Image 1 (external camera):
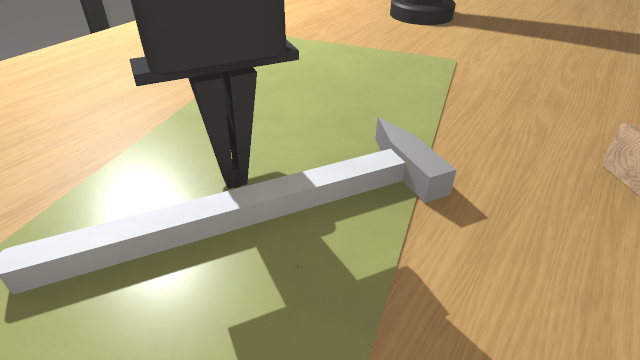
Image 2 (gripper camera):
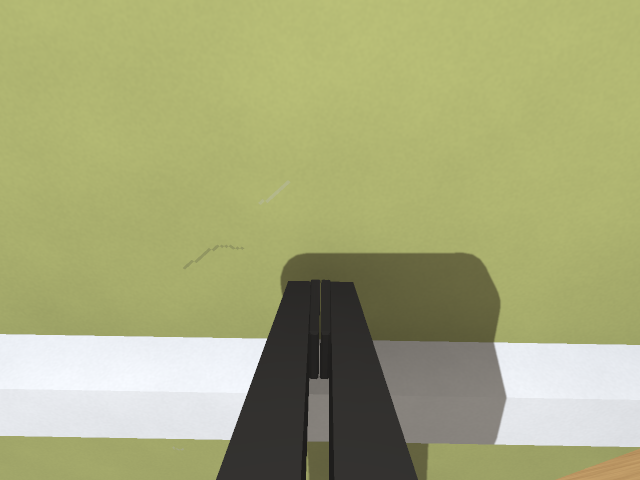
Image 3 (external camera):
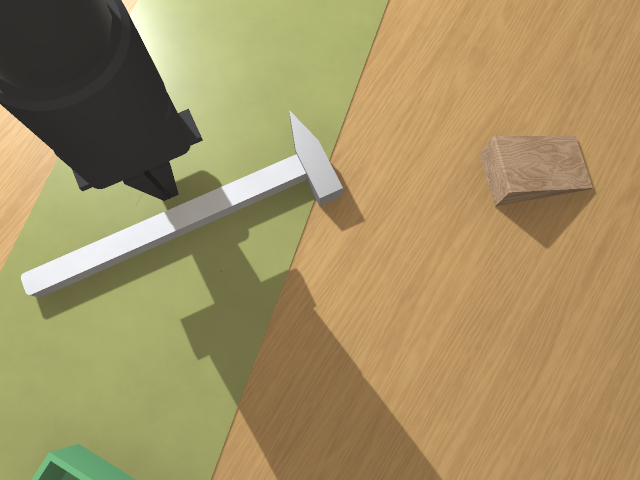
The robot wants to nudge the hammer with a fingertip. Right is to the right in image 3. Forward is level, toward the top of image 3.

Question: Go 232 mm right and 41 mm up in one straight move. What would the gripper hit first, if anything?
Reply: The hammer
